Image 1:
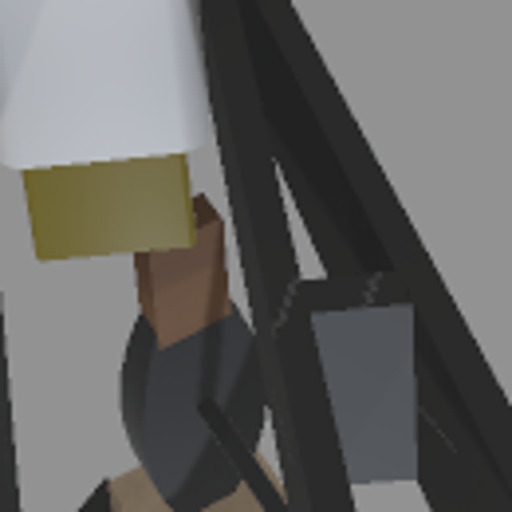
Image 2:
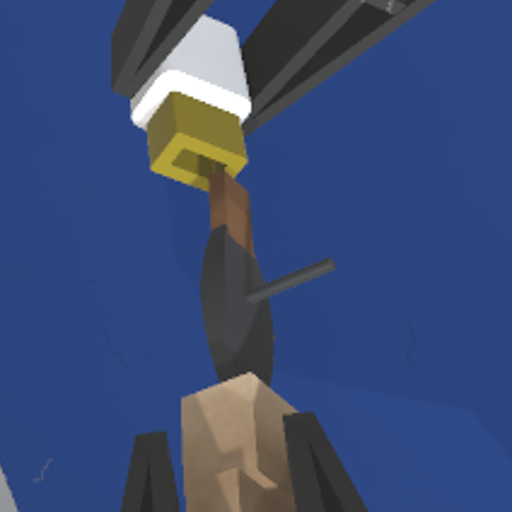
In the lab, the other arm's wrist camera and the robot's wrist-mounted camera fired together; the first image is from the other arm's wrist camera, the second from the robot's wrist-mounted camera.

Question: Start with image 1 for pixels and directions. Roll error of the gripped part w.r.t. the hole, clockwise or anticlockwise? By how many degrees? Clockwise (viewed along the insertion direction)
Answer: Clockwise, 24 deg
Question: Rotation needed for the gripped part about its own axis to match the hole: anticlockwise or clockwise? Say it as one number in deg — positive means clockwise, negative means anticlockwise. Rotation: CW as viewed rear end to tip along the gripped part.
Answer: -24
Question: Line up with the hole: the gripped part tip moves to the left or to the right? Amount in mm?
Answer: Left, 3.6 mm
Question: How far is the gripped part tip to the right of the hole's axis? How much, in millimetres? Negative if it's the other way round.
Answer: +3.6
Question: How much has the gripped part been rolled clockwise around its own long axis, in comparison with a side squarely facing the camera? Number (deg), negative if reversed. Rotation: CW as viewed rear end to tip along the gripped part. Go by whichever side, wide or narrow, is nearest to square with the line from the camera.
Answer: +27
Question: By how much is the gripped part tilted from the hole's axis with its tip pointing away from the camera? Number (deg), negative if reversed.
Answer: -6
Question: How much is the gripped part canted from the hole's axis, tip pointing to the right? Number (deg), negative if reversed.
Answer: +1
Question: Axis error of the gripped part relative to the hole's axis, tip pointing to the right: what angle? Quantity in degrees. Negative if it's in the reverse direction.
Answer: +1
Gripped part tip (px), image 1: (176, 222)
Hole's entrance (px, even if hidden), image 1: (110, 211)
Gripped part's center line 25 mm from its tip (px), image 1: (200, 467)
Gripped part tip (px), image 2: (228, 184)
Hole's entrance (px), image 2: (198, 164)
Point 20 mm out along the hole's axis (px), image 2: (218, 302)
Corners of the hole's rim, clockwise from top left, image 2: (183, 147), (227, 164), (214, 181), (170, 164)
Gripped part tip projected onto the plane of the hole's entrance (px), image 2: (227, 175)
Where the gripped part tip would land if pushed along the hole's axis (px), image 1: (174, 204)
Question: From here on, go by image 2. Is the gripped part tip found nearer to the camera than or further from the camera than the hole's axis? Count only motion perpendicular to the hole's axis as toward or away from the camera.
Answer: Further
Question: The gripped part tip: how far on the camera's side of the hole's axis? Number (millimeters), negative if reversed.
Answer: -2.2
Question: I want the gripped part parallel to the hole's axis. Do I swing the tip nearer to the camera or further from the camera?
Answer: Further
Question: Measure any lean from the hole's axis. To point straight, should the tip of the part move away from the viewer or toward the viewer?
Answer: away
